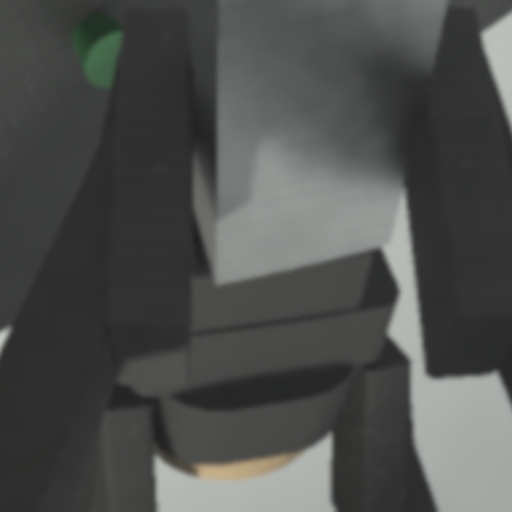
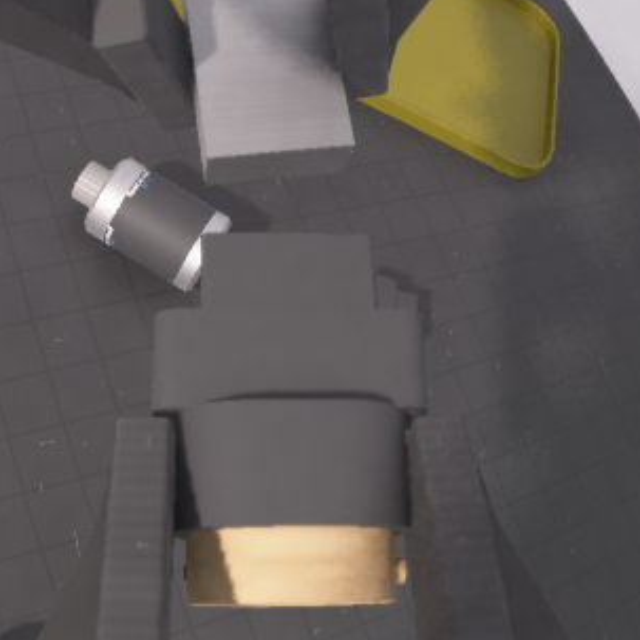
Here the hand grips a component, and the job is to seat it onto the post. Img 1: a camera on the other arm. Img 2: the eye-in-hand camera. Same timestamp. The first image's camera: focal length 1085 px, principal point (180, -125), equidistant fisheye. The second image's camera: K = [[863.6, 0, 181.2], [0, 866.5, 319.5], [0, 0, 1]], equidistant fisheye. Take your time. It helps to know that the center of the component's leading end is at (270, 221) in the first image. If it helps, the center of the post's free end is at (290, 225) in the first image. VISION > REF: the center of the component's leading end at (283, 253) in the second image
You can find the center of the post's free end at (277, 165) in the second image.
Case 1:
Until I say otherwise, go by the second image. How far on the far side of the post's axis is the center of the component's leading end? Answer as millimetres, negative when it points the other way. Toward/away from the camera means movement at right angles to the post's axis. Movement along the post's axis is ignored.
7.8

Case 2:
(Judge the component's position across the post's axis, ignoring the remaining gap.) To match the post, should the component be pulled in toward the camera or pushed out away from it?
Pulled in

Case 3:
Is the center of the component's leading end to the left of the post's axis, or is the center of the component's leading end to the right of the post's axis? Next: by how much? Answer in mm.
left, 1.1 mm

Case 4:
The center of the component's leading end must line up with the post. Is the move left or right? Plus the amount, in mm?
right, 1.1 mm

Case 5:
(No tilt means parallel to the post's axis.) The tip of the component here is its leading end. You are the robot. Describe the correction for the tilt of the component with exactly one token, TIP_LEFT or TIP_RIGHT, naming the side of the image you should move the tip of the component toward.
TIP_LEFT

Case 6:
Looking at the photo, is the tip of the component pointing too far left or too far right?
It's pointing too far right.

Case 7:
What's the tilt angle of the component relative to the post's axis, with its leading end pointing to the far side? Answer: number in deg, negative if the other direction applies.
10
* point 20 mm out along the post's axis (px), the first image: (282, 300)
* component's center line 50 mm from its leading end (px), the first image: (234, 418)
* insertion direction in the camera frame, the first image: [-0.02, -0.77, -0.64]
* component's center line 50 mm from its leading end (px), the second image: (290, 587)
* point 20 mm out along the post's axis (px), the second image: (297, 296)
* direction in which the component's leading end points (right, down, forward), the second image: [0.01, -0.94, 0.34]
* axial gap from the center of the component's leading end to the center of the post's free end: 11.5 mm
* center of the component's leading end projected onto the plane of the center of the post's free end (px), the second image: (273, 183)
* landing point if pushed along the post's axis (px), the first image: (274, 174)

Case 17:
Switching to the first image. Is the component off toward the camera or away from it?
away

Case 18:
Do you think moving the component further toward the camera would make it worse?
No

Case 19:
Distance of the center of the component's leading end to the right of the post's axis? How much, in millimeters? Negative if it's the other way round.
-2.6

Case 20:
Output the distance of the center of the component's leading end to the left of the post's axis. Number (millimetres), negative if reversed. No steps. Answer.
2.6

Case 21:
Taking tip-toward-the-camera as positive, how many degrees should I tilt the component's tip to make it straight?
11 degrees
